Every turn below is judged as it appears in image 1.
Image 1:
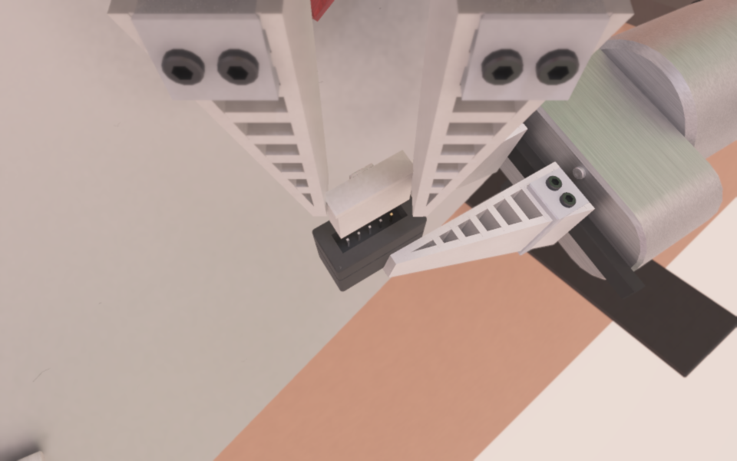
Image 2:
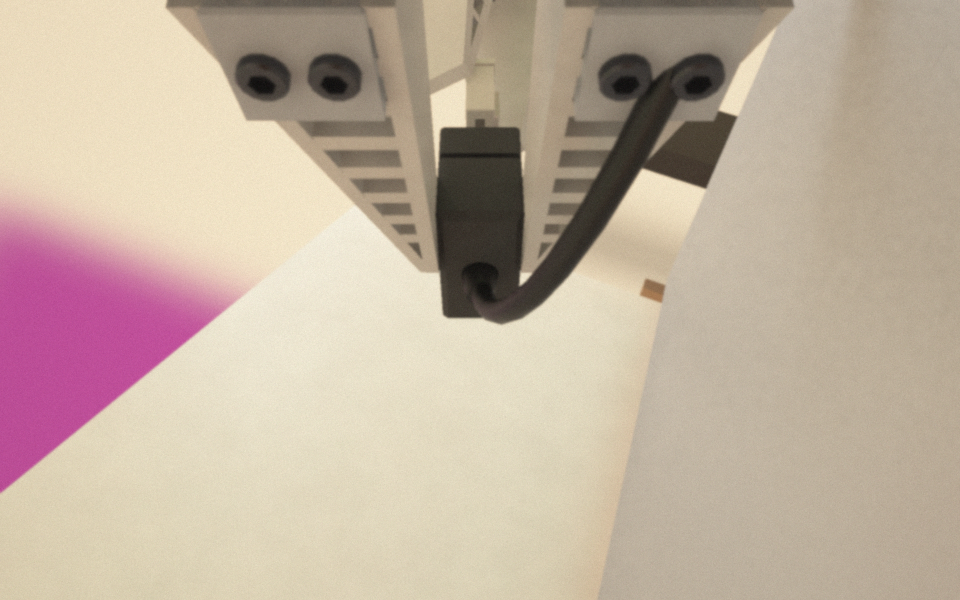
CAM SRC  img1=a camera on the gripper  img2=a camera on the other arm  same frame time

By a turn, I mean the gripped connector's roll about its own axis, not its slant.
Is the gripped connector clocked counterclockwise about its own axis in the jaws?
Yes
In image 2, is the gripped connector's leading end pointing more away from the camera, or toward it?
Toward
